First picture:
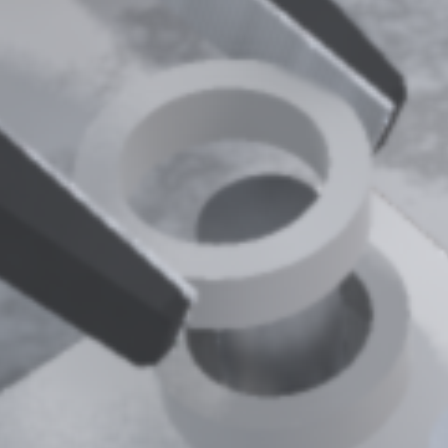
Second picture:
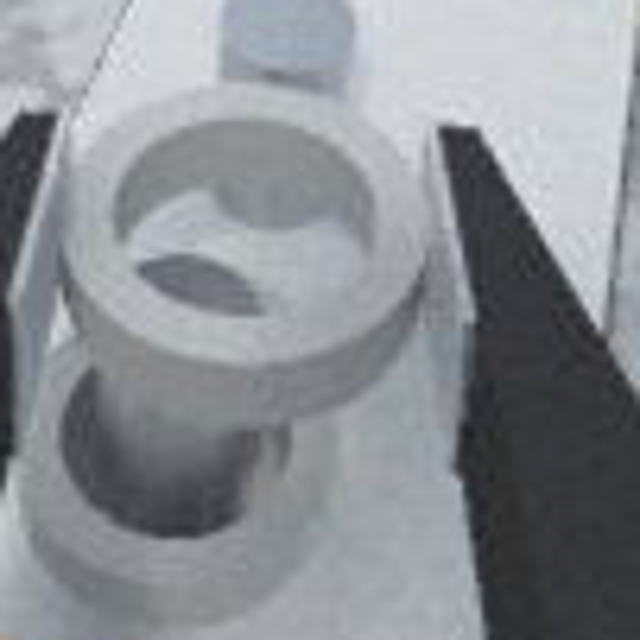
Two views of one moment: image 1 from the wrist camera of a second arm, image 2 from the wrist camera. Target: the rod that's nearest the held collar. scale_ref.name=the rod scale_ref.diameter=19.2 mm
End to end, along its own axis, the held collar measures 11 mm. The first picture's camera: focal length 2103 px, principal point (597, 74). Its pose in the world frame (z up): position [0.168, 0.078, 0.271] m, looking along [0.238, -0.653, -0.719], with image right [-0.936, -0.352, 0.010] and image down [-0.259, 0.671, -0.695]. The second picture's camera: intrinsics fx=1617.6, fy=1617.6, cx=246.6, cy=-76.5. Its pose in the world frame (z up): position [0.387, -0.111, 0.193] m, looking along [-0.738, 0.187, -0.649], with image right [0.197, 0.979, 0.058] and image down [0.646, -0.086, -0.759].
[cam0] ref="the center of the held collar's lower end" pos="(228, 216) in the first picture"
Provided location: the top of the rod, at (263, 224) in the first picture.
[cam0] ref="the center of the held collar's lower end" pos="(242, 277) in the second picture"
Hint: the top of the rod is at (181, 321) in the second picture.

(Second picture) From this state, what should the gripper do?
Swing the held collar's tail end 2 deg right and 3 deg to the near side, pivoting on its leading end. Shift the held collar 6.5 mm left. Then push it straight on.
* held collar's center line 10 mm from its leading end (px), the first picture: (224, 168)
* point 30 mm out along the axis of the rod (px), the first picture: (239, 78)
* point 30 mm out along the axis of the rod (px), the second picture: (190, 145)
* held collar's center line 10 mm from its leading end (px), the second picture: (244, 216)
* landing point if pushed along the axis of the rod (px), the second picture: (238, 323)
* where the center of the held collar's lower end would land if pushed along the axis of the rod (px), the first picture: (235, 254)
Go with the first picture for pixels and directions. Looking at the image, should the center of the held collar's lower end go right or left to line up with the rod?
right
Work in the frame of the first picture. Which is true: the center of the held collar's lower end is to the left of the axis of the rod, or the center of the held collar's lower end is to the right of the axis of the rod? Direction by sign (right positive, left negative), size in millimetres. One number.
-4.6
